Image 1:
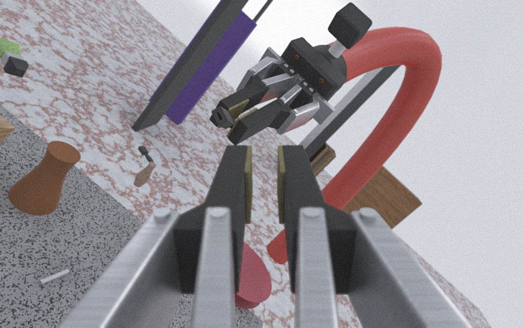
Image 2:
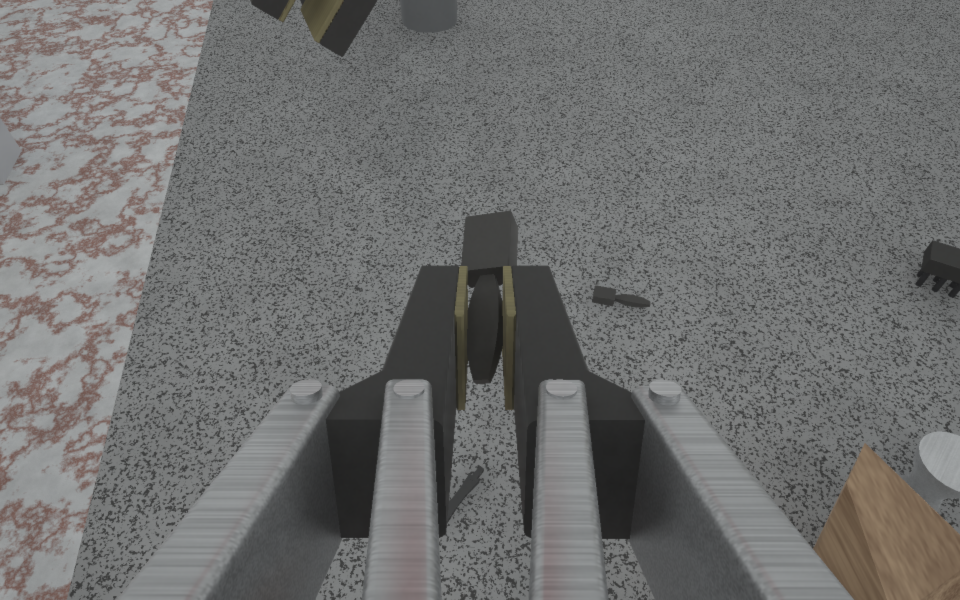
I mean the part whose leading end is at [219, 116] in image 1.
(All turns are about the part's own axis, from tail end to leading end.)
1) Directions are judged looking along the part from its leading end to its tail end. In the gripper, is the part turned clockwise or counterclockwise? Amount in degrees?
clockwise, 16°

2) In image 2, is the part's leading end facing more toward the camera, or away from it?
away
